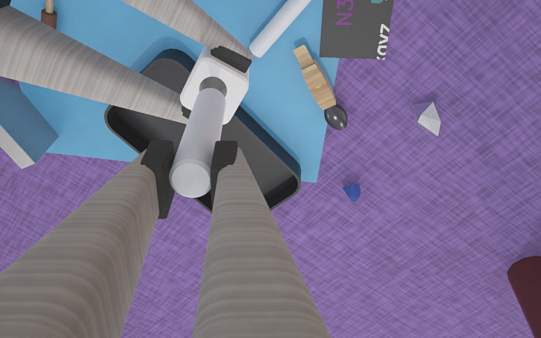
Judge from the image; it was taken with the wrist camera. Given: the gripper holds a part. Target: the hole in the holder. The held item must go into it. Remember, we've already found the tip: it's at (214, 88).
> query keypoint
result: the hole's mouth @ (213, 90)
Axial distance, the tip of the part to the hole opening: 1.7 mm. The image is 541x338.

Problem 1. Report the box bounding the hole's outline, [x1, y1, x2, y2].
[198, 76, 226, 103]

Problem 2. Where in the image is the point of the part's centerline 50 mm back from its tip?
(204, 126)

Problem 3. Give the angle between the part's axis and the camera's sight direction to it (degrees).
18 degrees

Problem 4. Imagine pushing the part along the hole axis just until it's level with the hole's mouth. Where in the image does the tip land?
(214, 87)

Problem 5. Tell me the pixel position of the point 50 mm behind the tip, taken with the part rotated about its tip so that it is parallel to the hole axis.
(204, 126)

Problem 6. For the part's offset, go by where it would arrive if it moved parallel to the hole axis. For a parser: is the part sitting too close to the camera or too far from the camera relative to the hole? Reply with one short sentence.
It is too close to the camera.

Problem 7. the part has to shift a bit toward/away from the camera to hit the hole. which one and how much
away, 1.7 mm
